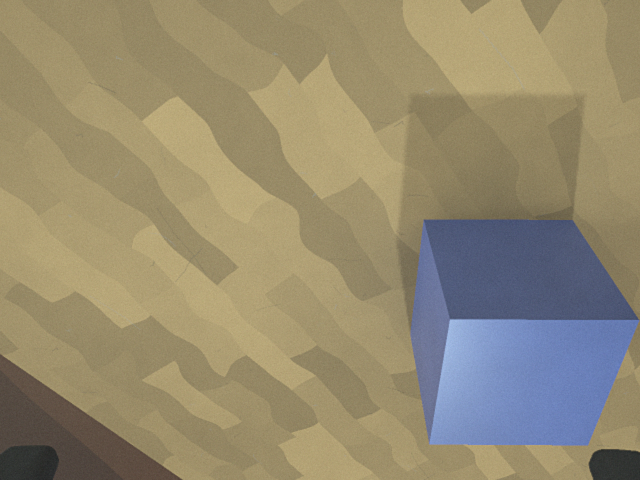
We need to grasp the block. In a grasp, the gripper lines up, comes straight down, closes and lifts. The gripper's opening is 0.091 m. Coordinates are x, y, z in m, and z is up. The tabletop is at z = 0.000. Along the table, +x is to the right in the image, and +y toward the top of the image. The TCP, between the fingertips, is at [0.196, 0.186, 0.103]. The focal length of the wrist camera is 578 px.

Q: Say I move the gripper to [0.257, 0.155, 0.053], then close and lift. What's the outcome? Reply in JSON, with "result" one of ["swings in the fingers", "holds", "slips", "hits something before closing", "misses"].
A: {"result": "misses"}

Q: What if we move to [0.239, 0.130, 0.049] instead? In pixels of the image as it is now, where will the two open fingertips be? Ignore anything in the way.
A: [312, 413] and [613, 415]
